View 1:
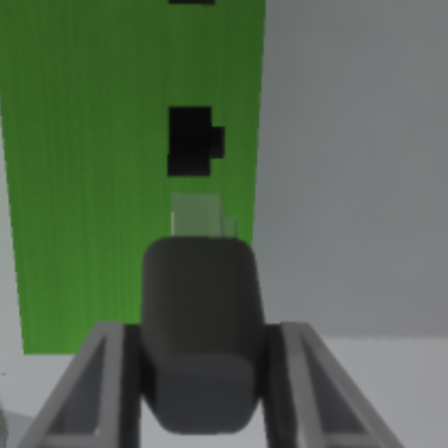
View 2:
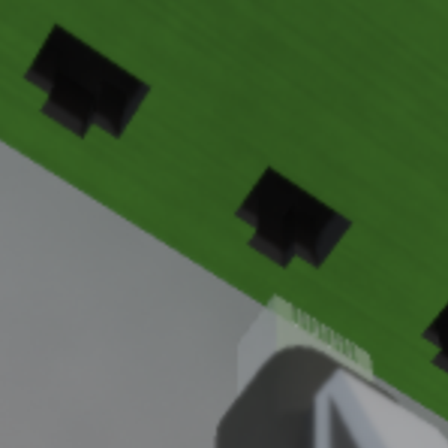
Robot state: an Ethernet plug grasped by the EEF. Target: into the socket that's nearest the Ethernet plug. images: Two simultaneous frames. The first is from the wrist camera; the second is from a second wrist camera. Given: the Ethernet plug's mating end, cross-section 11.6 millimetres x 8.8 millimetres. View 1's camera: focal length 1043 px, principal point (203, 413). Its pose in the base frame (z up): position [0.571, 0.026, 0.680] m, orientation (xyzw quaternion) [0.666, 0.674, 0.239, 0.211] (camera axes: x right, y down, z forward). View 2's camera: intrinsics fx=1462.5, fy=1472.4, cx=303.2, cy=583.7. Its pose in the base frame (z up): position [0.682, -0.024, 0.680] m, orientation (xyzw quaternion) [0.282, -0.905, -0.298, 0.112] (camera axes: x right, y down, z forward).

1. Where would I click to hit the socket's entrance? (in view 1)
(189, 142)
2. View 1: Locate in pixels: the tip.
(195, 231)
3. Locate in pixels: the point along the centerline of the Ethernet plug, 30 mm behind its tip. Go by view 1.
(202, 351)
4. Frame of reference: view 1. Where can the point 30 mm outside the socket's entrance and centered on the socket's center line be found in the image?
(194, 226)
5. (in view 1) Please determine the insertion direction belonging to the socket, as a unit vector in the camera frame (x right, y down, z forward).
[-0.03, -0.60, 0.80]
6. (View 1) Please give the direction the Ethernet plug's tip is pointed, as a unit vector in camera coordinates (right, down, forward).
[-0.03, -0.60, 0.80]
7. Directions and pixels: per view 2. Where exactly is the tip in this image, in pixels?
(303, 348)
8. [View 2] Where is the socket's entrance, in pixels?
(293, 218)
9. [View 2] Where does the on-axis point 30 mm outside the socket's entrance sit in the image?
(302, 339)
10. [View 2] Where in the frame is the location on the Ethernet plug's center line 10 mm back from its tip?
(307, 398)
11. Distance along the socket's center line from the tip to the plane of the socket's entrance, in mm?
31.7 mm
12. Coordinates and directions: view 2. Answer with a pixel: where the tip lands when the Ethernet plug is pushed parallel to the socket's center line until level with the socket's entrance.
(294, 219)
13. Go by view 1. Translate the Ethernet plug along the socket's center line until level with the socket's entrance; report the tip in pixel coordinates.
(189, 141)
